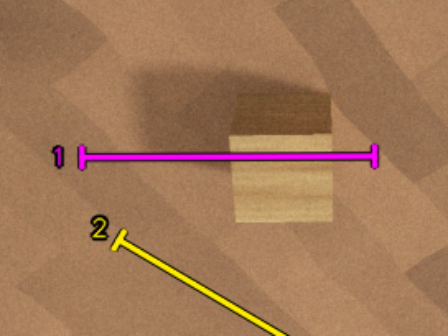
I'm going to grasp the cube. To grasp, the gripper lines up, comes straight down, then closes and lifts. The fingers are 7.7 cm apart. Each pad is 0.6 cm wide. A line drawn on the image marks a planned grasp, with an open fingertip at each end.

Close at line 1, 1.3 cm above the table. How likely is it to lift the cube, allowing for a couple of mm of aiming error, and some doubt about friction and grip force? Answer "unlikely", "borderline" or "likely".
likely
